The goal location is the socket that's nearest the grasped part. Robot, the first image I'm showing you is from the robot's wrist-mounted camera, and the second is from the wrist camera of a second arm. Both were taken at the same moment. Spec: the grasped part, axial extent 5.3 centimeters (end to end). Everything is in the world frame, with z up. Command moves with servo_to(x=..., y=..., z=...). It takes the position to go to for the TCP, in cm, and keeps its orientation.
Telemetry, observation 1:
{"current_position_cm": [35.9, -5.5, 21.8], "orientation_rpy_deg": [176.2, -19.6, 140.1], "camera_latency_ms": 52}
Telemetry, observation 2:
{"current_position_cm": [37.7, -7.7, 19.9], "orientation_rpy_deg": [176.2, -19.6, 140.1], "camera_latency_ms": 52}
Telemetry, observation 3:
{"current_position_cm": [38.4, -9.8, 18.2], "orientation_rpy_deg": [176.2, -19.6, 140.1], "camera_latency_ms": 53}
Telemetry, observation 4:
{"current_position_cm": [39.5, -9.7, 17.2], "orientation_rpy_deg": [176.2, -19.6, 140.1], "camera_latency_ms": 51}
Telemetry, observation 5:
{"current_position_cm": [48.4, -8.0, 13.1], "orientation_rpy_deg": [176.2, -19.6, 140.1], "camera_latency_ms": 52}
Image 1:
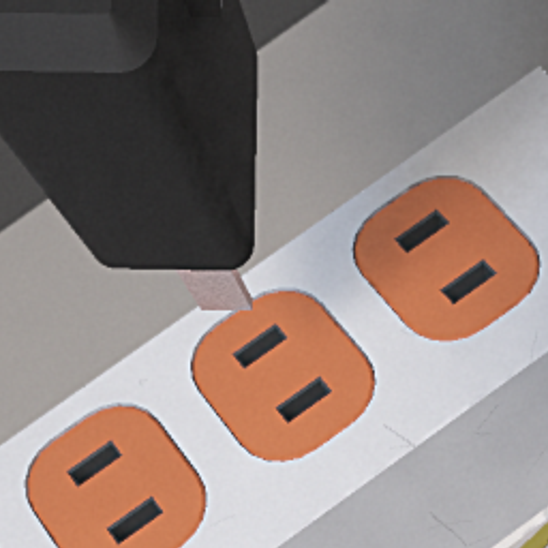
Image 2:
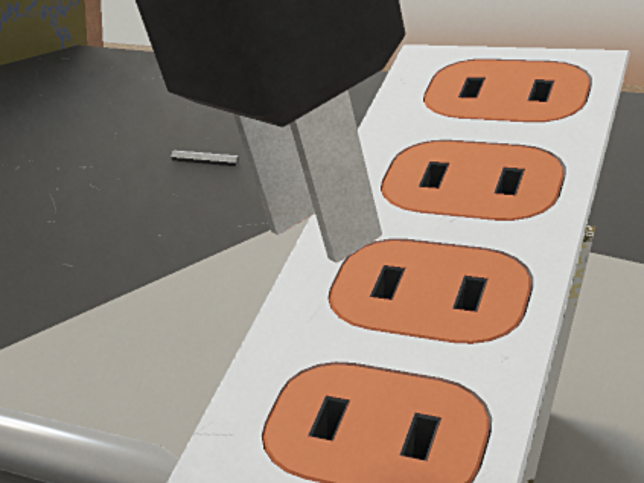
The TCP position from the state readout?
[48.4, -8.0, 13.1]
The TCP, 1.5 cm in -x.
servo_to(x=46.9, y=-8.0, z=13.1)
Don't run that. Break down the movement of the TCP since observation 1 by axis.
[12.5, -2.5, -8.7]
